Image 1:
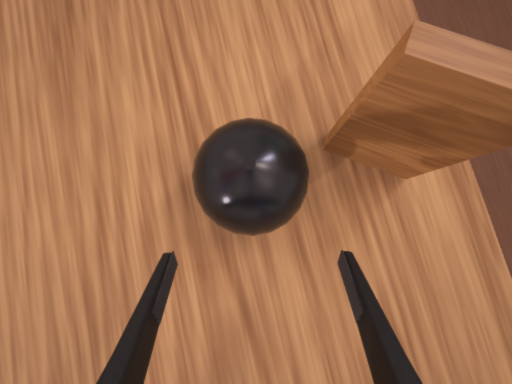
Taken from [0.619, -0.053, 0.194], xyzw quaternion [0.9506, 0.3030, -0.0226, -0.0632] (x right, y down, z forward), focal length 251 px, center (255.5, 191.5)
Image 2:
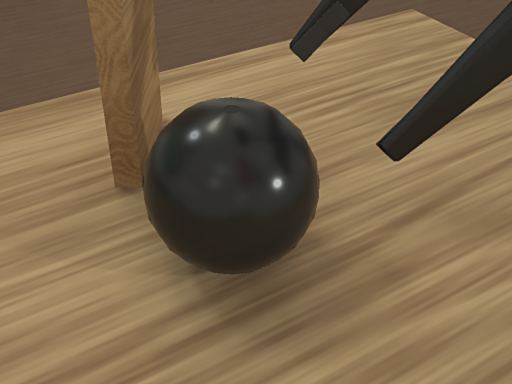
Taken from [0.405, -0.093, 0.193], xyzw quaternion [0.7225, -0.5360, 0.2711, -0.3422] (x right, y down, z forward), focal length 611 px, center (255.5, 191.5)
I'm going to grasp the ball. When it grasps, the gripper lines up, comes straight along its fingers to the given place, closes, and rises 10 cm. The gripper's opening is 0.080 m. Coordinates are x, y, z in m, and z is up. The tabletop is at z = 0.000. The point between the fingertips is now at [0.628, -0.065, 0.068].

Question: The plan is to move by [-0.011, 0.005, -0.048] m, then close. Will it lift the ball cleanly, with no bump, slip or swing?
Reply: No.

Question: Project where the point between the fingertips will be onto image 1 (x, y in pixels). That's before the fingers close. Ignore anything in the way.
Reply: [248, 232]

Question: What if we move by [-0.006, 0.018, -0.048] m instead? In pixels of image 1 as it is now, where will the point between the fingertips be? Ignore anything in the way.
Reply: [265, 221]

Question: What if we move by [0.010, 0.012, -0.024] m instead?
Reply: [284, 245]

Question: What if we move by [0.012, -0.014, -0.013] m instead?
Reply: [260, 289]

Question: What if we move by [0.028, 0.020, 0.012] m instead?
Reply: [334, 260]

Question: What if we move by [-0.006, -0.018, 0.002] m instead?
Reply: [224, 281]

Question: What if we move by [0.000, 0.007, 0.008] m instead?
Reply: [266, 246]

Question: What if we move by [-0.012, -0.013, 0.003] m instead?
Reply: [221, 266]
